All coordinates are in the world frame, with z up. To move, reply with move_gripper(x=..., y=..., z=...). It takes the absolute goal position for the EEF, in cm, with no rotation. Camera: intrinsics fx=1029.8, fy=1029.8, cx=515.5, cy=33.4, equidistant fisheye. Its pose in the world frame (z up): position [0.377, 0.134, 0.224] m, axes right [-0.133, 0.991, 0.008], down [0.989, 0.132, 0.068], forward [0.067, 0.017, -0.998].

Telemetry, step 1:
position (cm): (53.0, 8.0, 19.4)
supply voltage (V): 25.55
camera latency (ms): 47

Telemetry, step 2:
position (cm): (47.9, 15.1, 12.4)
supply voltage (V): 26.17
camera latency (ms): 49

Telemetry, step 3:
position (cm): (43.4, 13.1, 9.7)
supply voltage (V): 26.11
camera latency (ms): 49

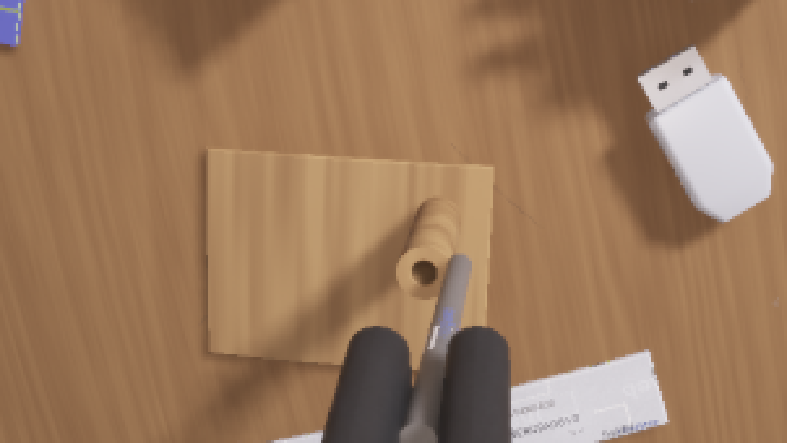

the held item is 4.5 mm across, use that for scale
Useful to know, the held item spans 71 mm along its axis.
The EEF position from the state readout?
(43.4, 13.1, 9.7)
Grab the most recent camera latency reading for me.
49 ms
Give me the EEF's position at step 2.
(47.9, 15.1, 12.4)
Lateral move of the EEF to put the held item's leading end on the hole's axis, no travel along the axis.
move_gripper(x=43.7, y=12.5, z=9.7)
